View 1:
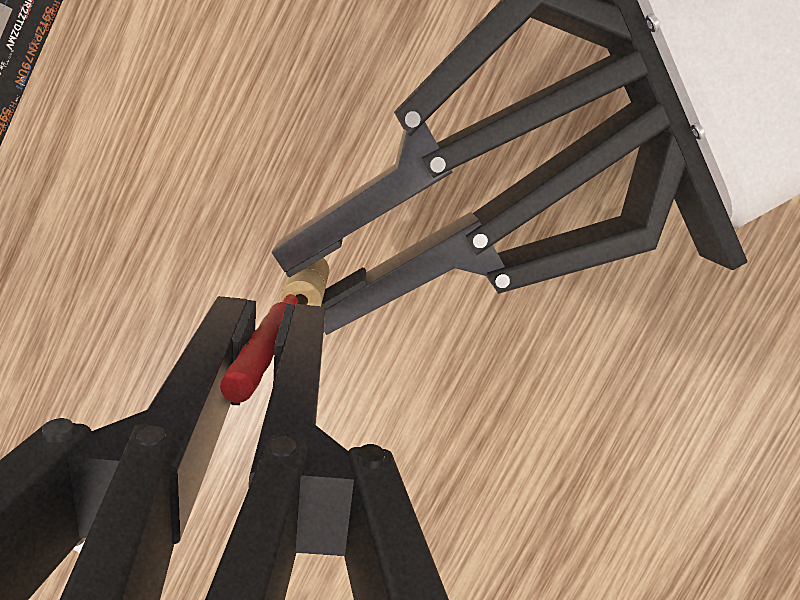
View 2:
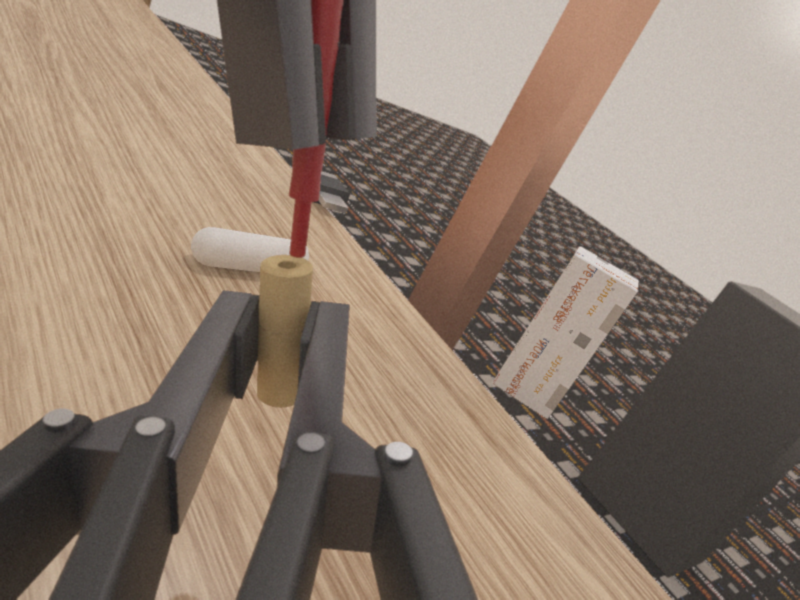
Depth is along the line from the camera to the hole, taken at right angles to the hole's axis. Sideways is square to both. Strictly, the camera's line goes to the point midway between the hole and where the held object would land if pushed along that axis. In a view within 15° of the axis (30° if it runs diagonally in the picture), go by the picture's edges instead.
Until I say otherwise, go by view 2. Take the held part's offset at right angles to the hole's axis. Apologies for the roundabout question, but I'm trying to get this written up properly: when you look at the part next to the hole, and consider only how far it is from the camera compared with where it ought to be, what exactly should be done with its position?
Move it closer to the camera

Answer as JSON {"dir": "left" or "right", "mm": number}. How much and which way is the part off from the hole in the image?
{"dir": "right", "mm": 2.3}

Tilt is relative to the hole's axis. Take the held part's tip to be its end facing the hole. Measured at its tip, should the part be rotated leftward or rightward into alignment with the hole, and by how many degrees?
Rightward, 3°

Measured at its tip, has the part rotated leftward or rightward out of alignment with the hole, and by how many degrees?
Leftward, 3°

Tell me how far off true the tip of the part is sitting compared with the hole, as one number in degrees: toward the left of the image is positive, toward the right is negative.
3°
